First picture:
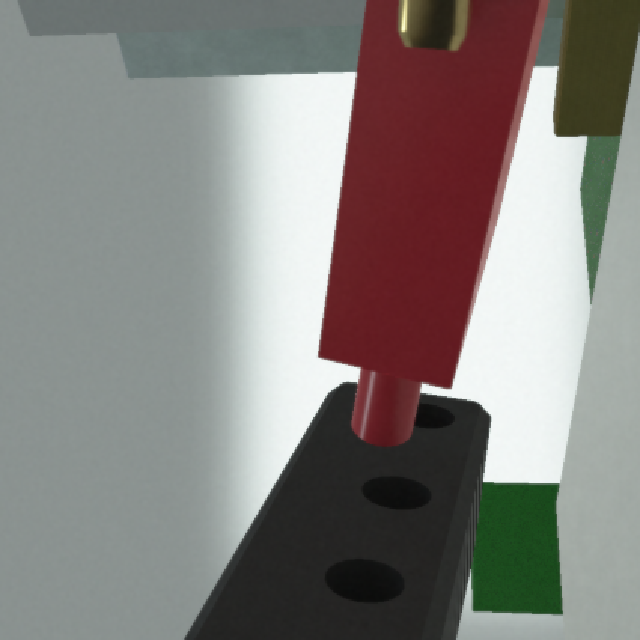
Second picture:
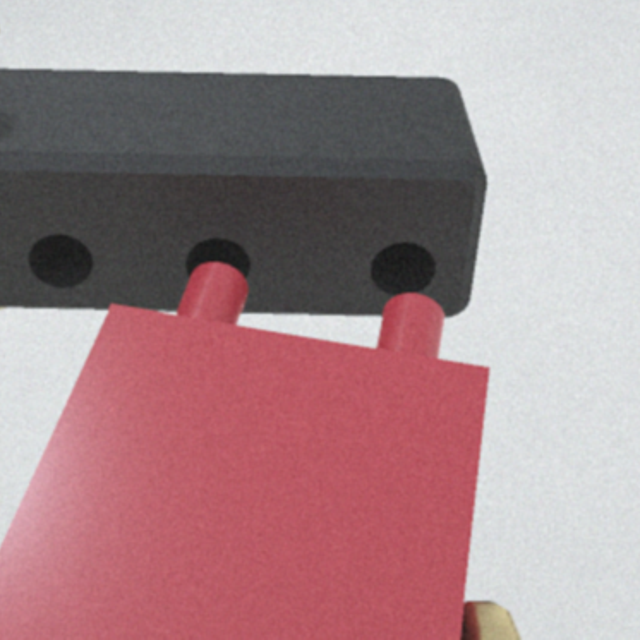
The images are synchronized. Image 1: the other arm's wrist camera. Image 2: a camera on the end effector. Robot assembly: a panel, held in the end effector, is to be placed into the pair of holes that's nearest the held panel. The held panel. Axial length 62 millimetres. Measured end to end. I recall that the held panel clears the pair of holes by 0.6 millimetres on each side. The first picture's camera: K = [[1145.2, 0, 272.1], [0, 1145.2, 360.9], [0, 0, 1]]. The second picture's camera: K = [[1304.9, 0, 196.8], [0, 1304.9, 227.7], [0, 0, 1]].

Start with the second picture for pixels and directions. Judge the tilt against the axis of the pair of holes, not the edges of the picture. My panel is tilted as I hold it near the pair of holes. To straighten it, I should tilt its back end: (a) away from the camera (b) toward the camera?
b
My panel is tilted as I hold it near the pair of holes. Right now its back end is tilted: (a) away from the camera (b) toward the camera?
a
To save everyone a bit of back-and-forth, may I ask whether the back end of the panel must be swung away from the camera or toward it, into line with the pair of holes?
Toward
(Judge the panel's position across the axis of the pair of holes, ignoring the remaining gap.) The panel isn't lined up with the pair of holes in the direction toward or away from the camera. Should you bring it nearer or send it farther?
Farther
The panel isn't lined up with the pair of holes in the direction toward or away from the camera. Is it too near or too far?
Too near
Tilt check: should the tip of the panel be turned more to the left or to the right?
left
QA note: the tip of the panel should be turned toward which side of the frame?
Left
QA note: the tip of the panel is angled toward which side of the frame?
Right
